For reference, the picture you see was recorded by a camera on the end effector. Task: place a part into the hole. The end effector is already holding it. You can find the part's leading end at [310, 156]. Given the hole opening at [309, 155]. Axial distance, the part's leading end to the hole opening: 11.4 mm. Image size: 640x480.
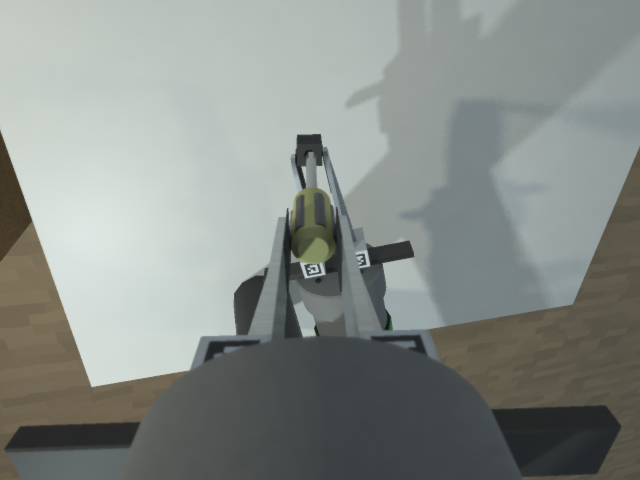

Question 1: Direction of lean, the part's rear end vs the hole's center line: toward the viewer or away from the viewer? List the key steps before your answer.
If it were straight, the part would be seen about 18° from end-on
It's seen about 21° from end-on
Its rear end leans 21 - 18 = 3° away from the viewer, so its leading end points toward the viewer
So: Away
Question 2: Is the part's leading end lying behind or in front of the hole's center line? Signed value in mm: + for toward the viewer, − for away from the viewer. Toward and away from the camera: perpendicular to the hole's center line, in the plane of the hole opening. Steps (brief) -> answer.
Leading end at [310, 156], hole at [309, 155]
Gap along the axis ≈ 11.4 mm
Pushed straight in, it lands at [310, 150]
Its miss has a component of 4.2 px toward the viewer
Scale that way ≈ 1.47 px/mm
Offset = 4.2 / 1.47 = 2.9 mm
So: 2.9
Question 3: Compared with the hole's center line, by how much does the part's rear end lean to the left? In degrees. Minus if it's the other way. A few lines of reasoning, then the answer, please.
Leading end at [310, 156]
50 mm back along its center line: [311, 190]
If it were straight, that would be at [311, 185]
The difference has a component of 0.0 px to the left
At about 1.88 px/mm, that's 0.0 / 1.88 = 0.0 mm
Its rear end leans asin(0.0 / 50) = 0° that way
So: 0
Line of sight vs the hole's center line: 17 degrees
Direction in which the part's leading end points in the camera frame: [-0.03, -0.52, 0.85]
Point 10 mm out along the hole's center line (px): [309, 159]
